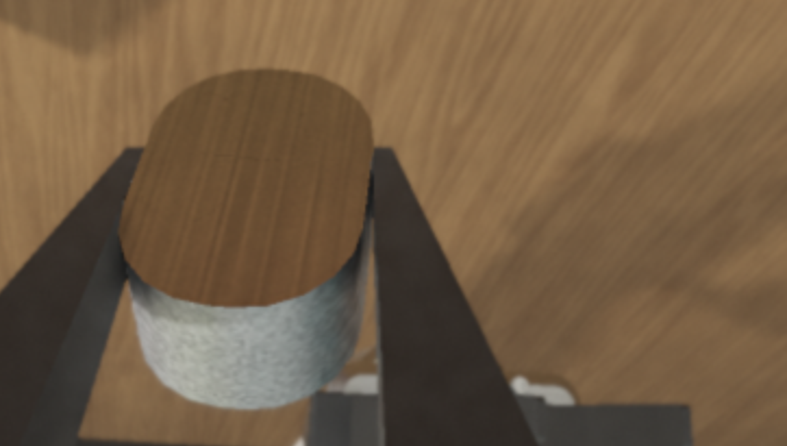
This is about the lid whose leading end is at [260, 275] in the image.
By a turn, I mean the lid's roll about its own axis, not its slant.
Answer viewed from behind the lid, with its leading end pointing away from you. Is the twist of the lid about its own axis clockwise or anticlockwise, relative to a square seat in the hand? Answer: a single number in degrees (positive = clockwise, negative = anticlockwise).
6
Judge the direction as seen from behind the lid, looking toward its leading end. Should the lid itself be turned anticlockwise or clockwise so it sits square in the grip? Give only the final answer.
Anticlockwise
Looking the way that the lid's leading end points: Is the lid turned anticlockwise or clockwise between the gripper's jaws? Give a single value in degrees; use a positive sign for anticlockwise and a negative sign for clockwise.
-6
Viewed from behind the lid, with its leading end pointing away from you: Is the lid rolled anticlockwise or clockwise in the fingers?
Clockwise
